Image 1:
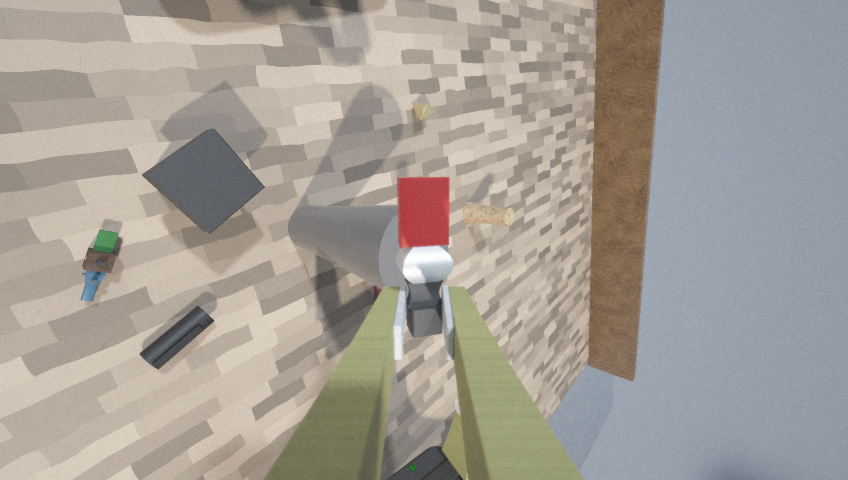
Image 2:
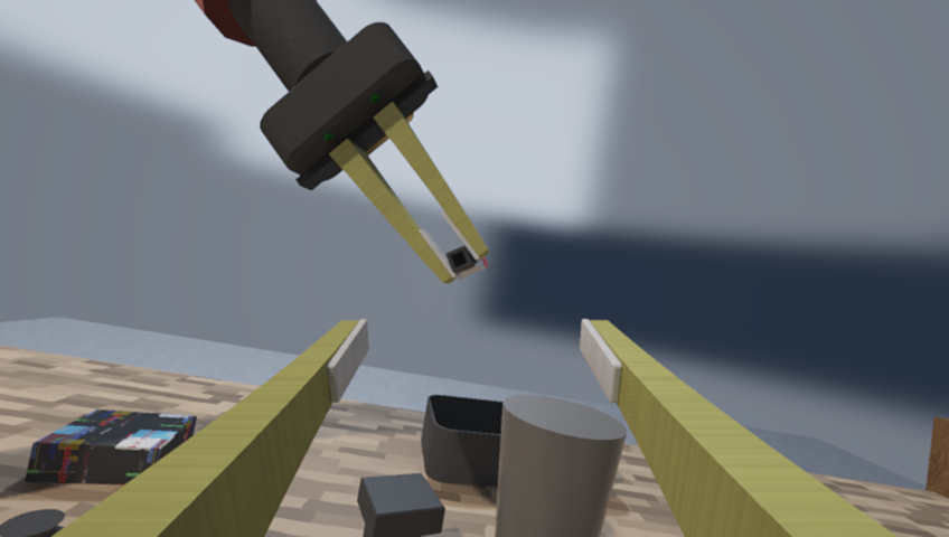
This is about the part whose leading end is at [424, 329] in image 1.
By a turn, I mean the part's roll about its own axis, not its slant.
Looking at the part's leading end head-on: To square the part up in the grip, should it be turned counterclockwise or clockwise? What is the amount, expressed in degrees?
Counterclockwise, 15°
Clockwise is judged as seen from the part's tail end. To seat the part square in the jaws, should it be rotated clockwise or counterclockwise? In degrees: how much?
Clockwise, 15°
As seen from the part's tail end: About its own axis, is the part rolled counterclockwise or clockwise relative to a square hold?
Counterclockwise
